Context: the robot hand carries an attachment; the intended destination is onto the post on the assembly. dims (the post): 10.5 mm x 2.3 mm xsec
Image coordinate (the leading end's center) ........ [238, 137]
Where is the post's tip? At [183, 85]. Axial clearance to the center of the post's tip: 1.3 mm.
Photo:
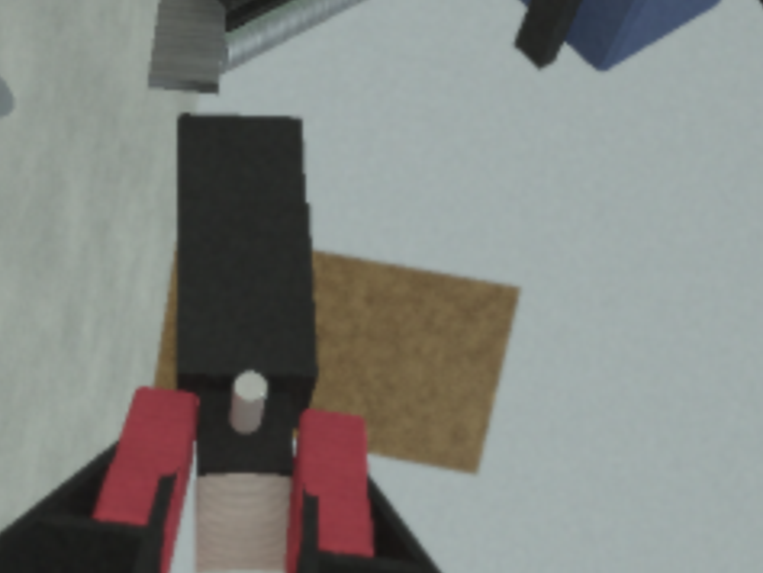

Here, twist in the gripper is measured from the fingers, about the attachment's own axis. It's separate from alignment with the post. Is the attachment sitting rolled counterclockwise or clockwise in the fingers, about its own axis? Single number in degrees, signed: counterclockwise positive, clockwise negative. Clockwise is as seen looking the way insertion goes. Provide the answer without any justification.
-1

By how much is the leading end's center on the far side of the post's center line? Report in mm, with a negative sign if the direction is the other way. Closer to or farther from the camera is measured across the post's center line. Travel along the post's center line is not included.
8.3

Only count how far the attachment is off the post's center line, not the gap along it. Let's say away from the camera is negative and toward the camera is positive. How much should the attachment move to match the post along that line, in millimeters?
+8.3 mm

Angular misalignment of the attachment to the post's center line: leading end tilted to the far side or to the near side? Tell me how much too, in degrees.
0°
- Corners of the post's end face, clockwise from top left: [148, 76], [219, 83], [218, 94], [148, 87]
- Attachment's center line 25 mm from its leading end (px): [240, 272]
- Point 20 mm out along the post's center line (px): [170, 193]
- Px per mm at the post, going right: 6.7
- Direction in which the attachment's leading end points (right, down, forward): [-0.01, -0.92, 0.39]
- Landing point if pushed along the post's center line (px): [239, 131]
